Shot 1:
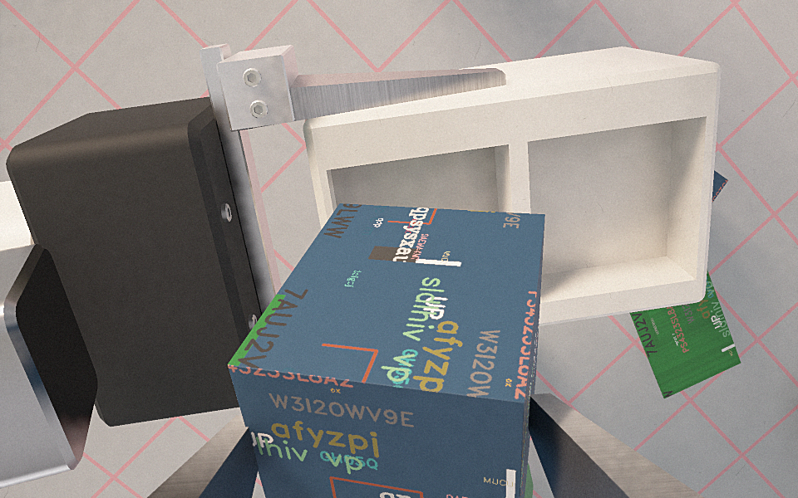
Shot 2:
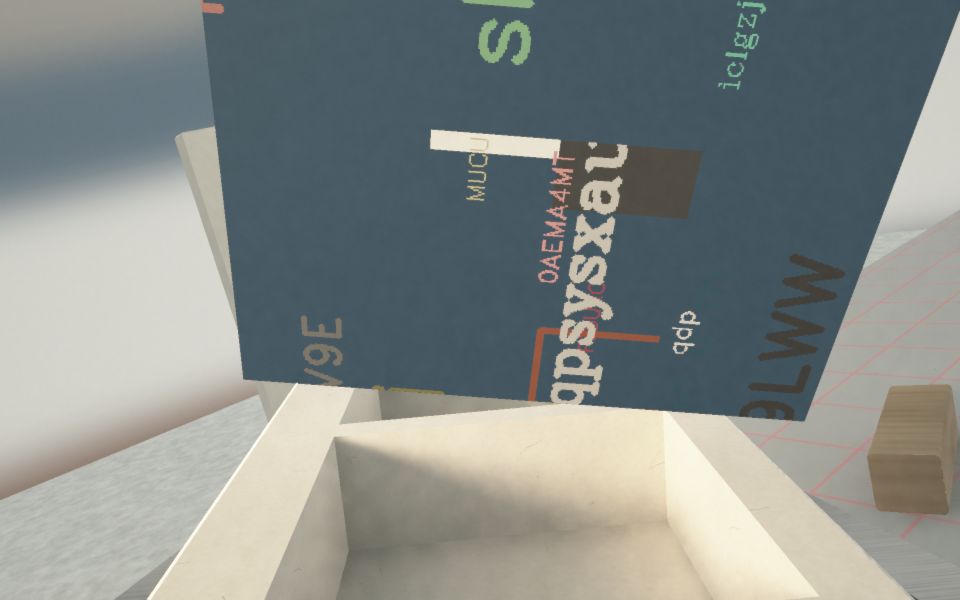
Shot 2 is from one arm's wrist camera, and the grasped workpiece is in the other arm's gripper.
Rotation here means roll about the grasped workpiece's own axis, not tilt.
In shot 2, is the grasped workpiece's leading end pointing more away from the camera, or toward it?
Away

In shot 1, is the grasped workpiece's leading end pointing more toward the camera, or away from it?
Away

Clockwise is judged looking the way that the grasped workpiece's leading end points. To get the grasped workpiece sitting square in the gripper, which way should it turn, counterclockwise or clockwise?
Clockwise
